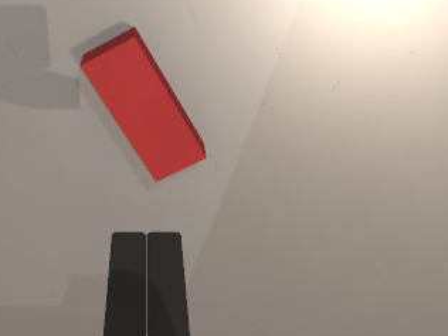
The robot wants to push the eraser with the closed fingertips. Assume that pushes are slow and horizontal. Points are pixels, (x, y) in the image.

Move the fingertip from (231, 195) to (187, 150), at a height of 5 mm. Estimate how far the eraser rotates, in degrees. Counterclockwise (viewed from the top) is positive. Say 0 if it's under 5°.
0
